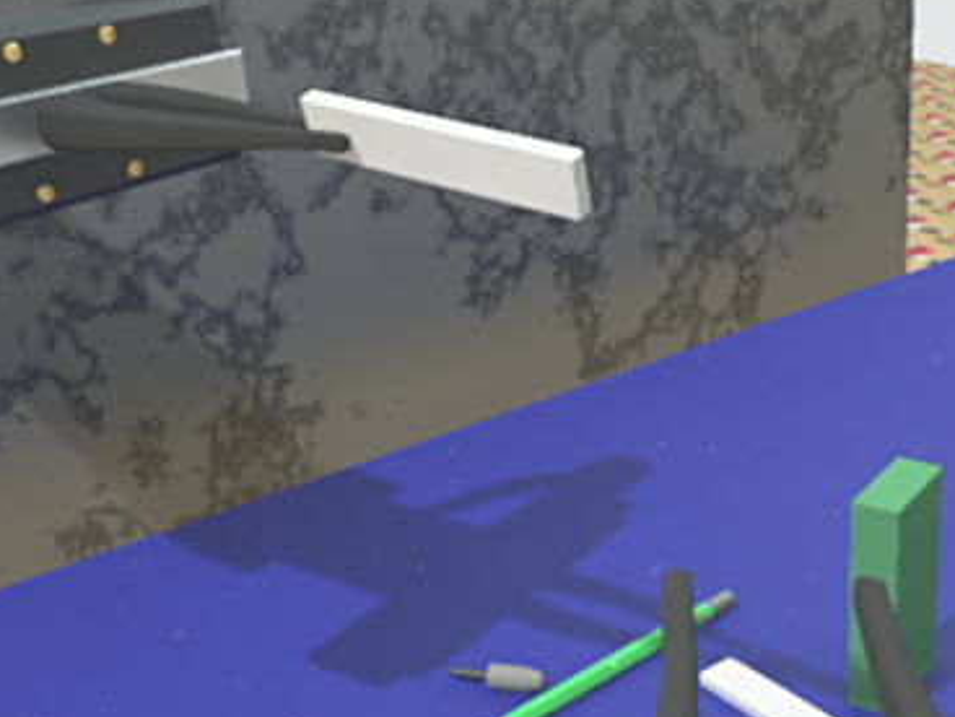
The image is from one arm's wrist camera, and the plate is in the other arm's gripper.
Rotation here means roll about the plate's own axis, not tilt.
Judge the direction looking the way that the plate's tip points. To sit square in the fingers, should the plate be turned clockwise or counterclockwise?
Counterclockwise

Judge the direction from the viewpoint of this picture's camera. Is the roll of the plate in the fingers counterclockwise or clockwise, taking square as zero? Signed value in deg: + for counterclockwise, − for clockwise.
+15

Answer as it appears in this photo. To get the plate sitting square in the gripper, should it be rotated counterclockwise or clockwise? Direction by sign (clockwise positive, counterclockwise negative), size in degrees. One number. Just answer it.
+15
